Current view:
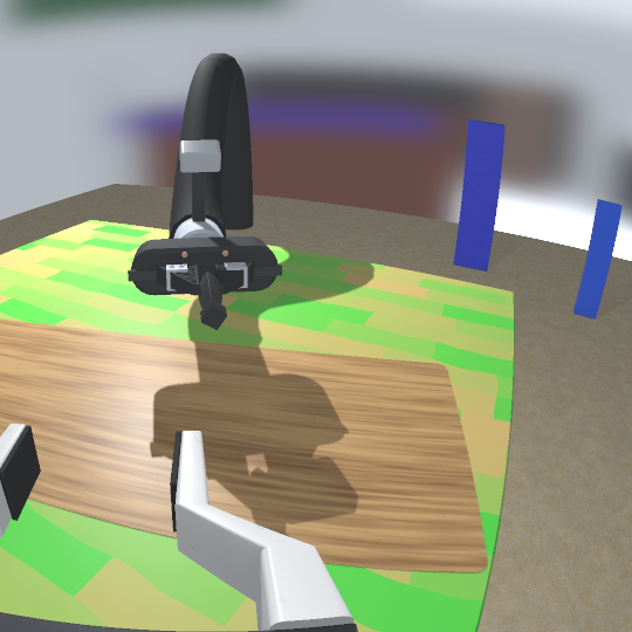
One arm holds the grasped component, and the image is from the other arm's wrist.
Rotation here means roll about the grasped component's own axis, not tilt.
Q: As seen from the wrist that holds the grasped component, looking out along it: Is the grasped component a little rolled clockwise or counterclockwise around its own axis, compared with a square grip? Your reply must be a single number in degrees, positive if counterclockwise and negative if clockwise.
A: 32.0

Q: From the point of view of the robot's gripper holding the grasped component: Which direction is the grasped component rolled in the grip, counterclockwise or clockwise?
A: counterclockwise

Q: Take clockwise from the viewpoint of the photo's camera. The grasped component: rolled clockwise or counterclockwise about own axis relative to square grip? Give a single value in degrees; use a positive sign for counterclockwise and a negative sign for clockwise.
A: -32.0

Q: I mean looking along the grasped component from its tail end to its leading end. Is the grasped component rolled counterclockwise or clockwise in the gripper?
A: counterclockwise
